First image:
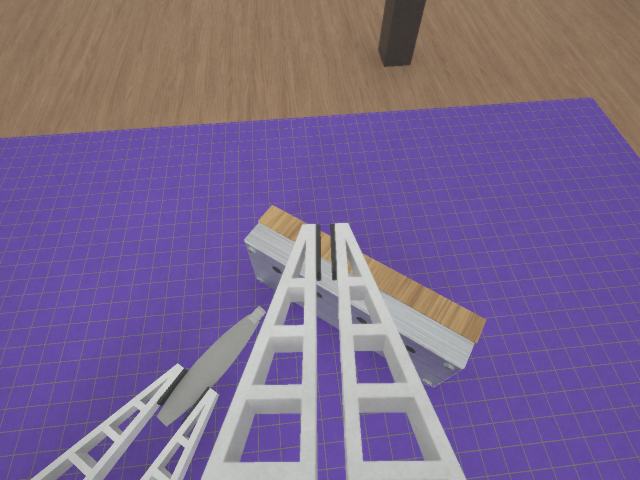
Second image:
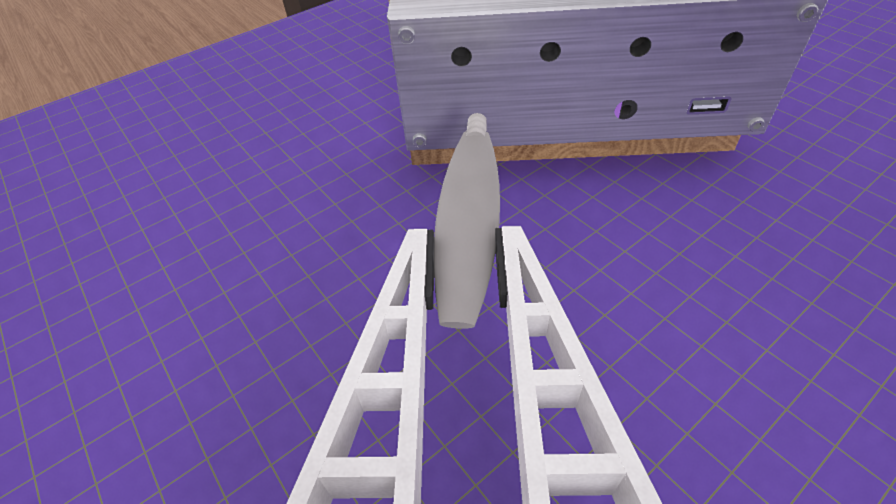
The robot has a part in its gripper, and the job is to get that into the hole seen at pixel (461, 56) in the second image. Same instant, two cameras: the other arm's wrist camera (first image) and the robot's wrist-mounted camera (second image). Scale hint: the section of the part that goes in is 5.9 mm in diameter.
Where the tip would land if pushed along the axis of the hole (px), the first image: [283, 280]
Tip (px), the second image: [477, 120]
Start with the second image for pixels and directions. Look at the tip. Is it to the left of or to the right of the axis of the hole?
Right
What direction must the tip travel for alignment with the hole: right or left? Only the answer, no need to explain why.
Left
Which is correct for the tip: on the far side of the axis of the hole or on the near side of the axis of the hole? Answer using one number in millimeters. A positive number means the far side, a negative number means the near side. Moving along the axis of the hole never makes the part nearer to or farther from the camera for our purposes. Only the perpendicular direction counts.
+10
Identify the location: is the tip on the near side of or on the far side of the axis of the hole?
Far side
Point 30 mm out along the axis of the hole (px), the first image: [245, 310]
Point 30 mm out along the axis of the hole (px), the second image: [463, 108]
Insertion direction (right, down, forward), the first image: [0.54, -0.72, 0.44]
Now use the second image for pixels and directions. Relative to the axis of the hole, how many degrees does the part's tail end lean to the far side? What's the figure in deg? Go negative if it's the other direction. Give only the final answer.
0
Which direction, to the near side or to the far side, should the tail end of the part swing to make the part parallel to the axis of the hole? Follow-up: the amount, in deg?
0 degrees
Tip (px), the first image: [262, 309]
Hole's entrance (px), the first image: [276, 270]
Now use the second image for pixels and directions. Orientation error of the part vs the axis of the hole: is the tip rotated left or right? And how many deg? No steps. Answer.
Right, 5 degrees
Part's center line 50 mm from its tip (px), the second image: [465, 240]
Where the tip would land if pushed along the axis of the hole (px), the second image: [475, 83]
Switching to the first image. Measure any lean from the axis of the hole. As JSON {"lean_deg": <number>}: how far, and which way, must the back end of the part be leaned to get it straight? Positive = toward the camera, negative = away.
{"lean_deg": 2}
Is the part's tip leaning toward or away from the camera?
It's leaning toward the camera.
